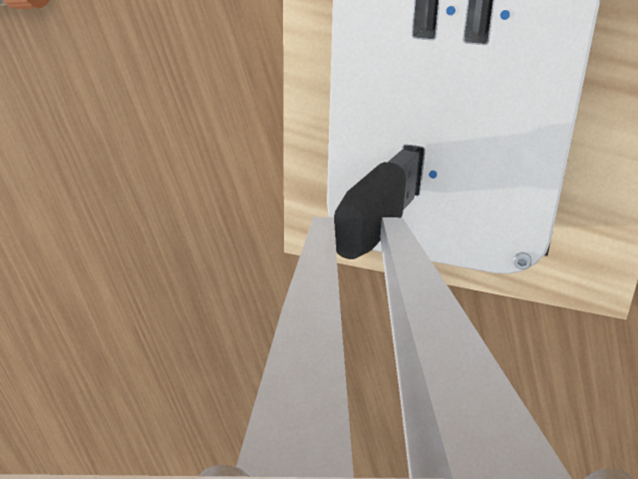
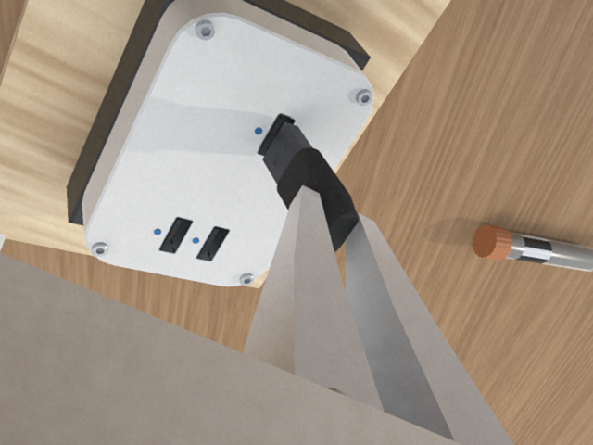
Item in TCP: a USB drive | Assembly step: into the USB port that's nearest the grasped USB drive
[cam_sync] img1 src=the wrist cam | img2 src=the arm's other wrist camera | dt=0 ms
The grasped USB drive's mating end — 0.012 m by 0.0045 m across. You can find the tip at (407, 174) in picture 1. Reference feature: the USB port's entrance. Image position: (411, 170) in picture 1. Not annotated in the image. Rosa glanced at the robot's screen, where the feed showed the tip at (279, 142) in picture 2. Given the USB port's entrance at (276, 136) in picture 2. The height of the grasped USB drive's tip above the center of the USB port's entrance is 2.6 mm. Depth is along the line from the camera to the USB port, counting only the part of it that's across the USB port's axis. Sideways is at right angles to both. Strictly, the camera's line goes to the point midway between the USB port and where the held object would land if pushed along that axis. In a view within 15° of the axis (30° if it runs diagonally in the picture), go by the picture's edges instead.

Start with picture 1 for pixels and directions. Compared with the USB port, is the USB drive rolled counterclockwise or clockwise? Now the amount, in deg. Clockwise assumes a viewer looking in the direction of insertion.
0°

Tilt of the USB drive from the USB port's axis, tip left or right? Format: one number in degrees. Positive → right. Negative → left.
7

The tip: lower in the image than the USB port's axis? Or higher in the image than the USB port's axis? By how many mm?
0.0 mm
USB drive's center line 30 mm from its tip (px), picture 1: (357, 223)
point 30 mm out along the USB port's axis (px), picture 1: (378, 222)
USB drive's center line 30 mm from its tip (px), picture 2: (328, 219)
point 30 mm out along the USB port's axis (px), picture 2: (311, 208)
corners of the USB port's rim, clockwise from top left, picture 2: (279, 113), (296, 119), (272, 158), (256, 153)
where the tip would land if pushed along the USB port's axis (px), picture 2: (276, 137)
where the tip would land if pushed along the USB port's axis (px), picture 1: (410, 170)
